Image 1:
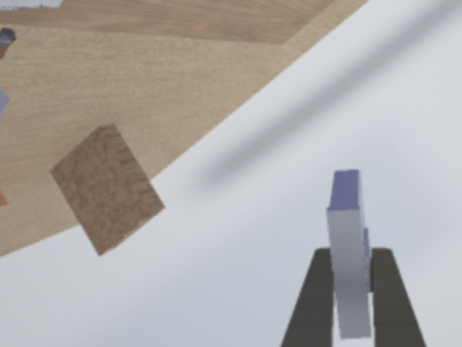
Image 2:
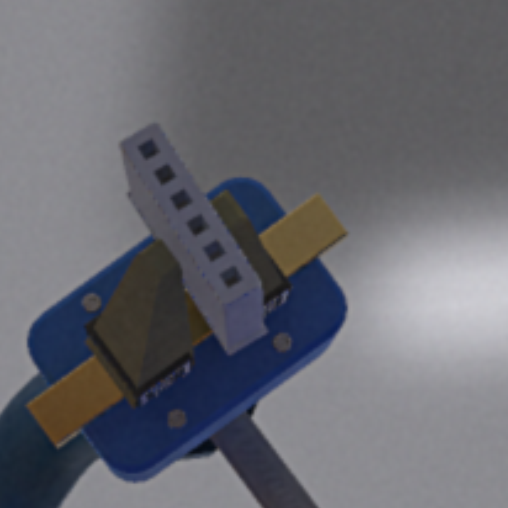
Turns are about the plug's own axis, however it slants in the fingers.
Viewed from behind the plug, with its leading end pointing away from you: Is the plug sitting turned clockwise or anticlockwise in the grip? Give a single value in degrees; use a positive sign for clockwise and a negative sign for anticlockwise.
-5
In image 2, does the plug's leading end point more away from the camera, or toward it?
toward
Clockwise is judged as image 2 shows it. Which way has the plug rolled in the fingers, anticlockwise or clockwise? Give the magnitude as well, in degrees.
5 deg clockwise
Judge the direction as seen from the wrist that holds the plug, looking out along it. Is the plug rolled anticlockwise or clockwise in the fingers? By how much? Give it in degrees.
5 deg anticlockwise
